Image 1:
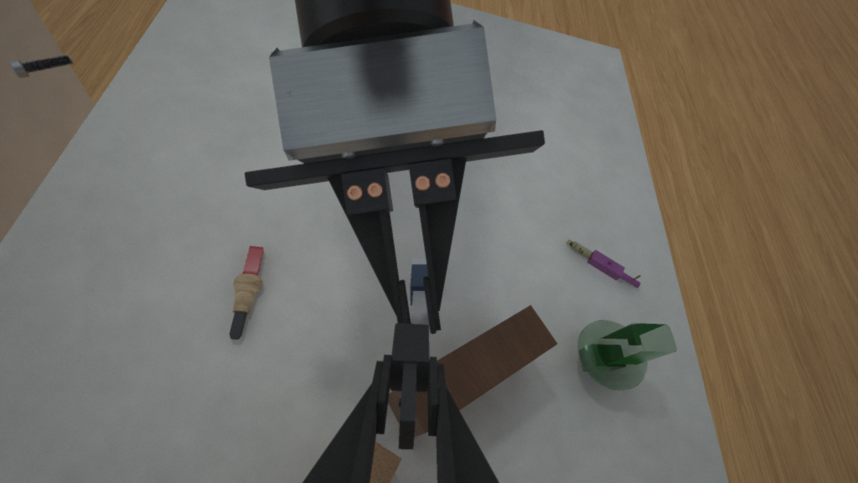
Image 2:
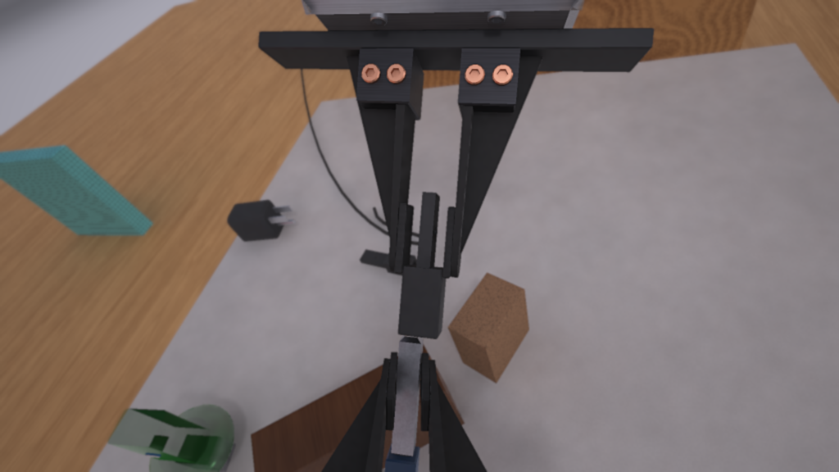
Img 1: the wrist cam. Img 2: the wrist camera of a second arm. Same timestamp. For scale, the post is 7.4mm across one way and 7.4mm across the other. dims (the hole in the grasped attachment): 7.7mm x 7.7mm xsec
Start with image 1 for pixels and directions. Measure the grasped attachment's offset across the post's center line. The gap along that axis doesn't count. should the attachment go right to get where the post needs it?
yes
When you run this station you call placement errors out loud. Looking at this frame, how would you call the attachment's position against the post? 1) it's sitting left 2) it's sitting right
1
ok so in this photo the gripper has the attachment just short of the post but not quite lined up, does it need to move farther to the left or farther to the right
farther to the right
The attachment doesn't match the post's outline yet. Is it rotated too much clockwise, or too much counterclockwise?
It's rotated too much clockwise.
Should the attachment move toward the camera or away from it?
away
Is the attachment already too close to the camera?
Yes
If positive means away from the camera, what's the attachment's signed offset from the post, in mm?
-4.1 mm
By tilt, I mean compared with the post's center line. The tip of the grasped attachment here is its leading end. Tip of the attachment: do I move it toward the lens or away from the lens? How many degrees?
Away from the lens, 4°
